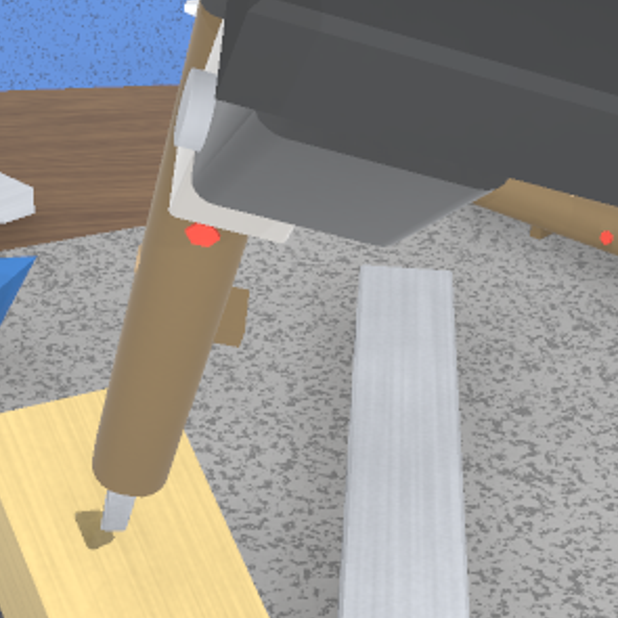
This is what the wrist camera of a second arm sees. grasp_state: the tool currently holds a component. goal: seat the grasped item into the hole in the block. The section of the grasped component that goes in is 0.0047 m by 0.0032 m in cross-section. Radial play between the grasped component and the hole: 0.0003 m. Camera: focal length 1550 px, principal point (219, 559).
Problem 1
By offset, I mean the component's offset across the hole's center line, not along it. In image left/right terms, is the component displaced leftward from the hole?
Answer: No
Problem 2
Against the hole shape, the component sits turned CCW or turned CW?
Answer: CW
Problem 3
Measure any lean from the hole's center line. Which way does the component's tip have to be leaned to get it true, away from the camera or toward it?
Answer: Toward
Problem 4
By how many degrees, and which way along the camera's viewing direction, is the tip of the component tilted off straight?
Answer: 2.8° away from the camera
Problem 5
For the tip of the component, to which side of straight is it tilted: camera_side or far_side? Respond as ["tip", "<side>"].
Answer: ["tip", "far_side"]
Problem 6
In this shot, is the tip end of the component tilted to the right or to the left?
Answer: It's tilted to the right.
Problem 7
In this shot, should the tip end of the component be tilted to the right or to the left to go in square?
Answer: It should be tilted to the left.
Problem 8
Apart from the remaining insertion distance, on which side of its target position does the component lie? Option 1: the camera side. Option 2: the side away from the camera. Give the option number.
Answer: 2
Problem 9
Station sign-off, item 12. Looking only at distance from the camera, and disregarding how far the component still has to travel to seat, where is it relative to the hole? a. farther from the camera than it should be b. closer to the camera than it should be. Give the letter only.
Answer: a
